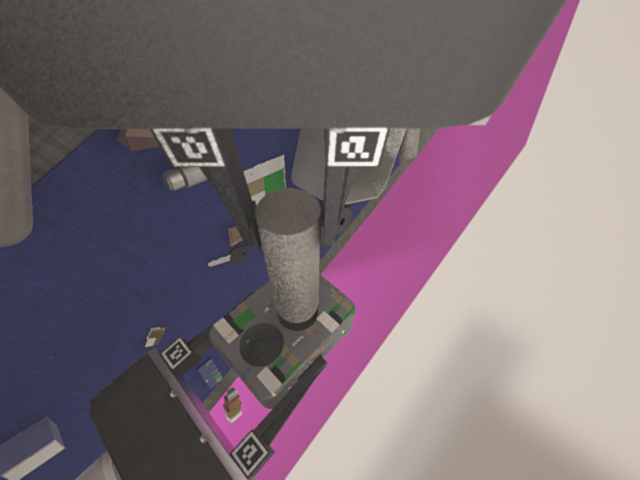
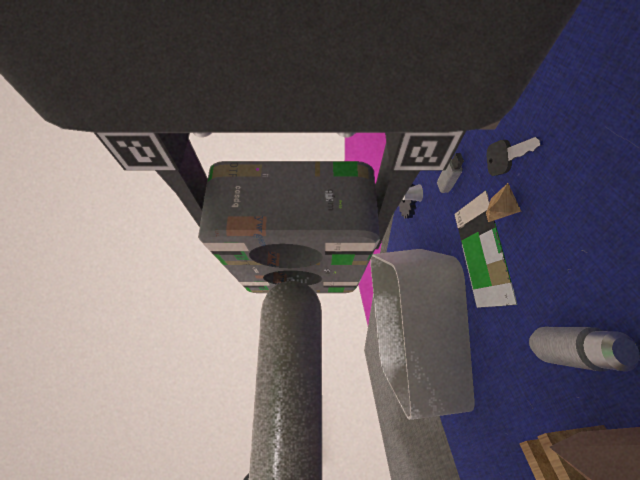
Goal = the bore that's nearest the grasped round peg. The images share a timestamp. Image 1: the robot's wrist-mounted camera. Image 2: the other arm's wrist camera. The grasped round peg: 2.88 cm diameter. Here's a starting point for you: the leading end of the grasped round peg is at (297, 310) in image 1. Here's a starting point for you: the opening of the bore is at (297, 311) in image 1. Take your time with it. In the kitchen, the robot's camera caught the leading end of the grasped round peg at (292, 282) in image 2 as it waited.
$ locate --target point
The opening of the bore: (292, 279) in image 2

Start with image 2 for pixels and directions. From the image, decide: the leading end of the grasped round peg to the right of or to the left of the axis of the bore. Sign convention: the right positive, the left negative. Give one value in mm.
-0.1
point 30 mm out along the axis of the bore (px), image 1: (295, 290)
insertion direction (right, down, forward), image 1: [-0.01, 0.62, 0.78]
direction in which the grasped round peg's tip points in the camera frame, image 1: [-0.01, 0.62, 0.78]
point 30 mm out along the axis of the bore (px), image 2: (290, 342)
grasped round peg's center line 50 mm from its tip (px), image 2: (288, 395)
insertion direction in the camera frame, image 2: [0.00, -0.92, 0.38]
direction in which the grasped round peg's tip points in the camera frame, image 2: [0.00, -0.92, 0.38]
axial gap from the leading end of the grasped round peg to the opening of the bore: 1.6 mm
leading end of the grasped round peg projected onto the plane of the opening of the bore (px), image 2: (292, 279)
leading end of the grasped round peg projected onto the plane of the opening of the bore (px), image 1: (297, 311)
